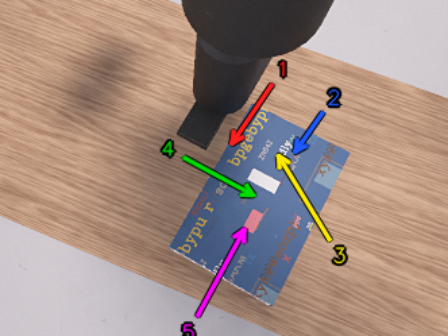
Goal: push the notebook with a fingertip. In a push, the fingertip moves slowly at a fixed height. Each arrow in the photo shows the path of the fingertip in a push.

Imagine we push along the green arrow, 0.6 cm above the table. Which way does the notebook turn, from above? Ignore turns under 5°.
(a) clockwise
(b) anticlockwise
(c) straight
c
